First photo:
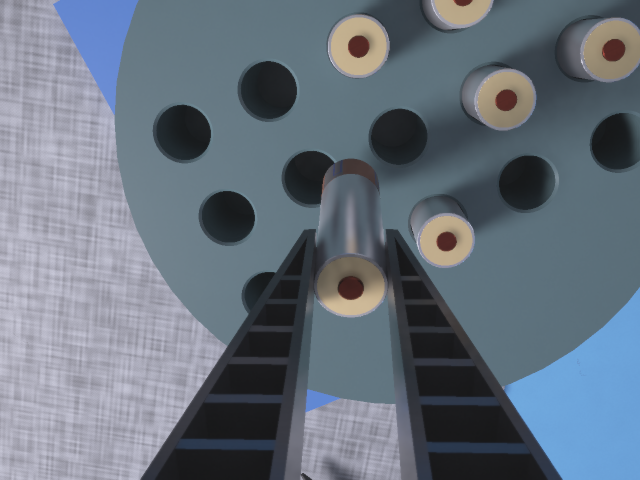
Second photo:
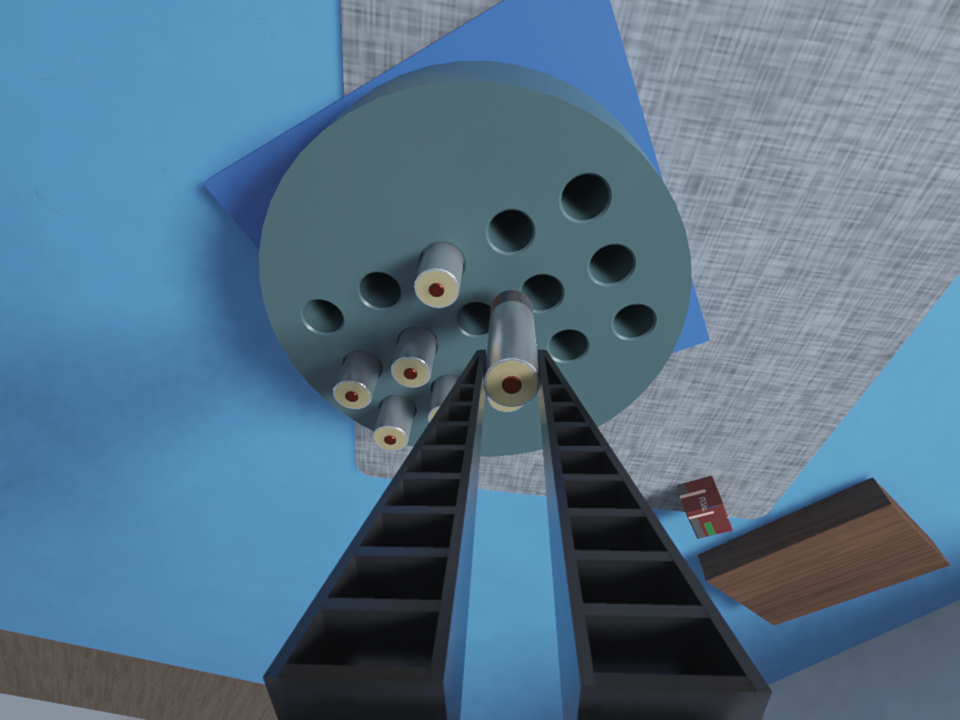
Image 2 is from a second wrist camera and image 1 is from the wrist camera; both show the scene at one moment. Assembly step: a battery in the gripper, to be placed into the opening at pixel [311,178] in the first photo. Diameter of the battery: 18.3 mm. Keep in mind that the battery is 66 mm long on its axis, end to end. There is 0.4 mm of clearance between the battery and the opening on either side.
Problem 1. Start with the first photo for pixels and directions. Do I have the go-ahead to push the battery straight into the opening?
No. Tilt the battery's back end 11° up in the image, pivoting on its tip. Shift the battery 14 mm left and 1 mm down in the image. Then guide it straight in.

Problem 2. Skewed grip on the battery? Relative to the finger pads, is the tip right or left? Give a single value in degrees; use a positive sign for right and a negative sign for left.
0
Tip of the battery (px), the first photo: (350, 184)
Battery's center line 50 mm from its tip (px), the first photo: (350, 257)
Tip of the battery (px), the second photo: (511, 309)
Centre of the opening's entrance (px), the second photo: (541, 294)
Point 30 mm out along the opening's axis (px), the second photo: (545, 331)
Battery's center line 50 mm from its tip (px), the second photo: (511, 362)
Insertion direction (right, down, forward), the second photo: [0.03, -0.61, 0.79]
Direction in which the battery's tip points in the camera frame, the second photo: [0.04, -0.45, 0.89]
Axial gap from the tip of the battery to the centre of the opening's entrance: 12 mm
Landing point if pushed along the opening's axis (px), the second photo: (511, 295)
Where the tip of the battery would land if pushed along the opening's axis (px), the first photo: (350, 177)
